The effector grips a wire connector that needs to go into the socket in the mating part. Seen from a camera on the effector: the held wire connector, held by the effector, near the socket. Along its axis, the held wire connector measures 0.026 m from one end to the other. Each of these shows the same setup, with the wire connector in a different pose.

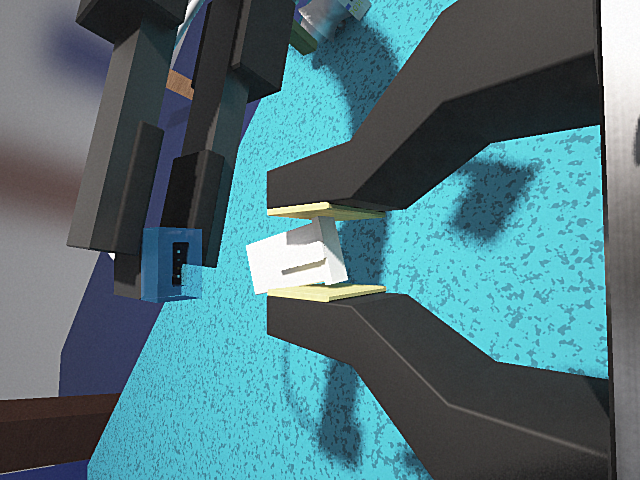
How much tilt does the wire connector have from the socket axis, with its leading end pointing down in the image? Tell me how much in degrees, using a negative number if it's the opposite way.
11
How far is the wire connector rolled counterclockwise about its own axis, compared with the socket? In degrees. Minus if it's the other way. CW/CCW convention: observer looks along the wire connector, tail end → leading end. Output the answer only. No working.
5
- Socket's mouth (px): (181, 264)
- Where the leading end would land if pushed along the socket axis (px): (198, 266)
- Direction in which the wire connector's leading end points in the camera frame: [-0.74, 0.22, 0.63]

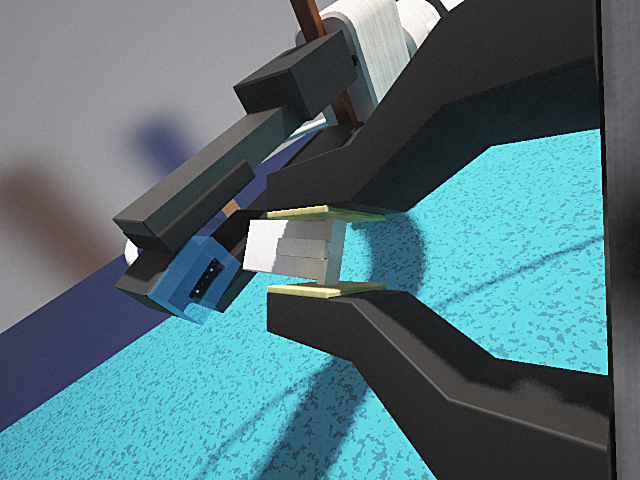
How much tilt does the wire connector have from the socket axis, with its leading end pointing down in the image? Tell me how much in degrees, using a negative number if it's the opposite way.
0
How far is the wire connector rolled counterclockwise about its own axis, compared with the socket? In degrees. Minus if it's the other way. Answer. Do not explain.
27
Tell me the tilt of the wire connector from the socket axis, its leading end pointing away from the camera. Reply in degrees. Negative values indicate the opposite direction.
-2
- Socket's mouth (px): (207, 281)
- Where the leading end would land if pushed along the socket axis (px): (210, 242)
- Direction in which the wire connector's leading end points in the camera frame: [-0.80, -0.05, 0.59]

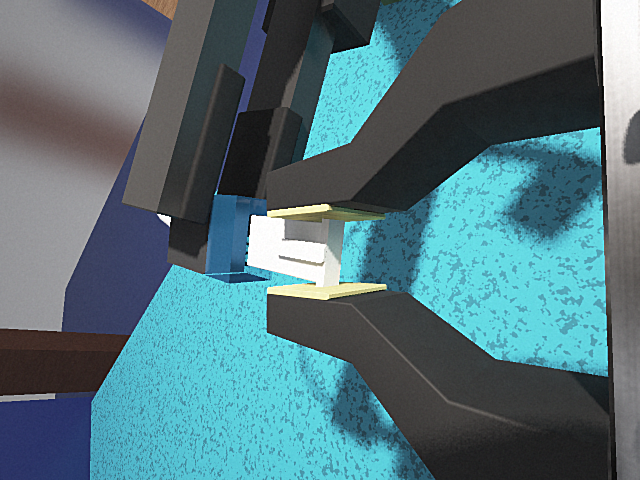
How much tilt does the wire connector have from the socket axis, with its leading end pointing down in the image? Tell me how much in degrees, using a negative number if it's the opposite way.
1
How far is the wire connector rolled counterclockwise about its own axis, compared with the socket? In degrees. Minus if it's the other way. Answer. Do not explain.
0
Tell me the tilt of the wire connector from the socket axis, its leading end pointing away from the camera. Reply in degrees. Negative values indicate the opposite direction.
-1
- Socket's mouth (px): (255, 240)
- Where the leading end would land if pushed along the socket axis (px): (255, 240)
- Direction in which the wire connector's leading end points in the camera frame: [-0.76, -0.11, 0.64]
